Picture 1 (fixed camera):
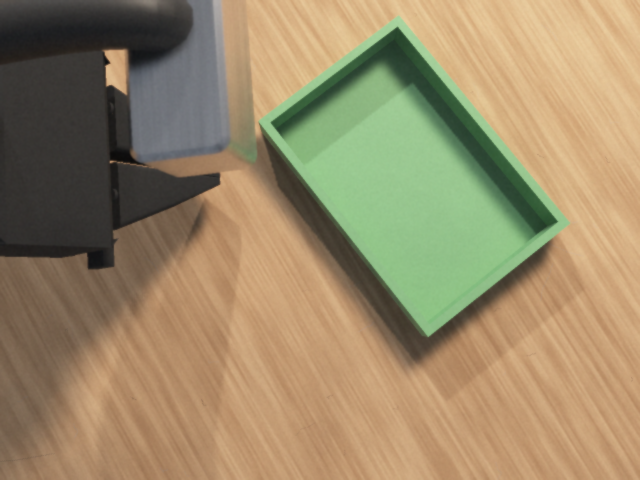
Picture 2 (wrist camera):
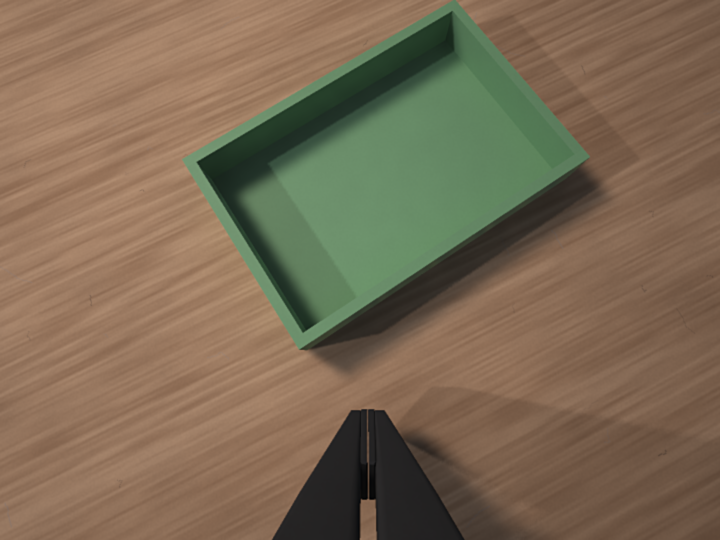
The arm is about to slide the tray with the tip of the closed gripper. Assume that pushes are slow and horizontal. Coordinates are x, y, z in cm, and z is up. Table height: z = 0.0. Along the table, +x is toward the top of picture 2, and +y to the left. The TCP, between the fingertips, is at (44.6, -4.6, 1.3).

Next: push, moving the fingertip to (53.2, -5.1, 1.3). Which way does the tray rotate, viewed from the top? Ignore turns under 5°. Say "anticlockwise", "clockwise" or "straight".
clockwise

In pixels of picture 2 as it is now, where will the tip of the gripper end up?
(381, 186)

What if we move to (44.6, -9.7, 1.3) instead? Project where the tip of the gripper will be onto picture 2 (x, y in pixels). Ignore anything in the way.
(522, 426)

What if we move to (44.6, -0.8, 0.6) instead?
(259, 422)
